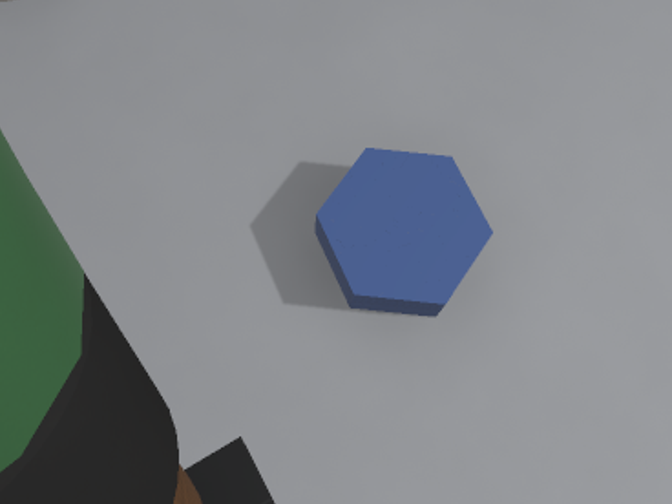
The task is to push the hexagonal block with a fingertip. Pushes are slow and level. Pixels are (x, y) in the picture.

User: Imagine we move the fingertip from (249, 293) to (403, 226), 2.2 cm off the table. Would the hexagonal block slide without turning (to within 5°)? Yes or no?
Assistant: Yes
